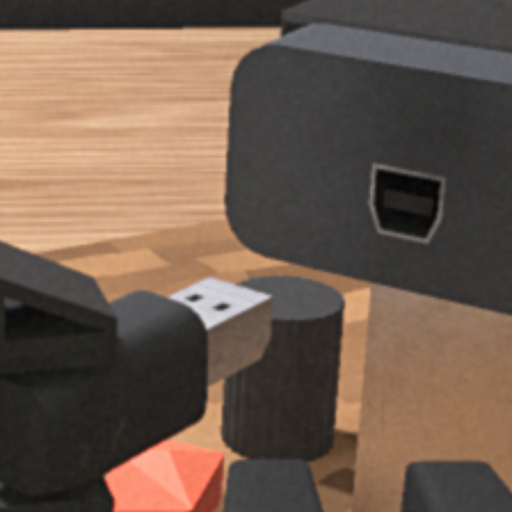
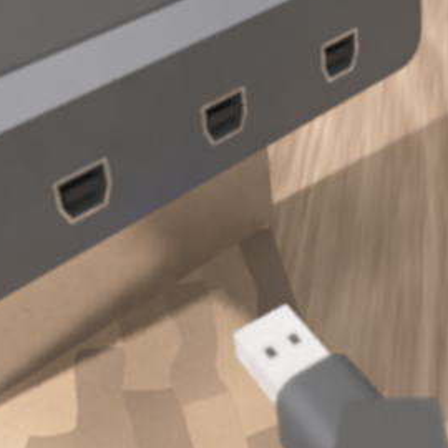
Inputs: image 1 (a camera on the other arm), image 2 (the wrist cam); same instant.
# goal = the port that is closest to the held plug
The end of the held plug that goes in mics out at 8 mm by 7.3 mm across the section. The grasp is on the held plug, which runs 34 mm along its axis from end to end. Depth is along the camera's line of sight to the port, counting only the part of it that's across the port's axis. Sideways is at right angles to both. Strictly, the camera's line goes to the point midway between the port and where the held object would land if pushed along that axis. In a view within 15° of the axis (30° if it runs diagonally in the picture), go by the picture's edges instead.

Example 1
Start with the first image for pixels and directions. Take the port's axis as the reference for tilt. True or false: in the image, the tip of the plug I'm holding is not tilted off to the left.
True
